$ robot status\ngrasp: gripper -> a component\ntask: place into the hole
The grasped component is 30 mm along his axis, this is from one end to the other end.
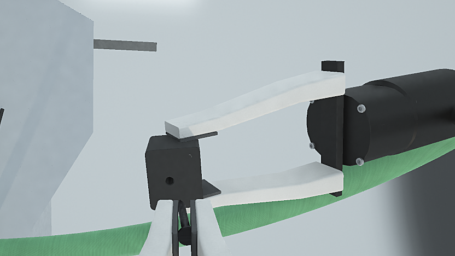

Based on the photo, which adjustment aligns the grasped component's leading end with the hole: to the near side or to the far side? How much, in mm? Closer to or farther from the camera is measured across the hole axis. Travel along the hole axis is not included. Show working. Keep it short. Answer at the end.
Leading end at (180, 200), hole at (169, 181)
Gap along the axis ≈ 19.4 mm
Pushed straight in, it lands at (180, 182)
Its miss has a component of 1.0 px to the far side
Scale that way ≈ 1.9 px/mm
Offset = 1.0 / 1.9 = 0.5 mm
Answer: near side, 0.5 mm
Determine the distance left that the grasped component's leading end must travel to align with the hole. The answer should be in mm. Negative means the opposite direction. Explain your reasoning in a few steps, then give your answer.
Leading end at (180, 200), hole at (169, 181)
Gap along the axis ≈ 19.4 mm
Pushed straight in, it lands at (180, 182)
Its miss has a component of 10.8 px right
Scale that way ≈ 2.03 px/mm
Offset = 10.8 / 2.03 = 5.3 mm
Answer: 5.3
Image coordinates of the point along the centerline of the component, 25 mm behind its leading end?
(186, 229)
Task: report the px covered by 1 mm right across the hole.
2.0
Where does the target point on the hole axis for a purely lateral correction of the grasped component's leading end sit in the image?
(168, 198)
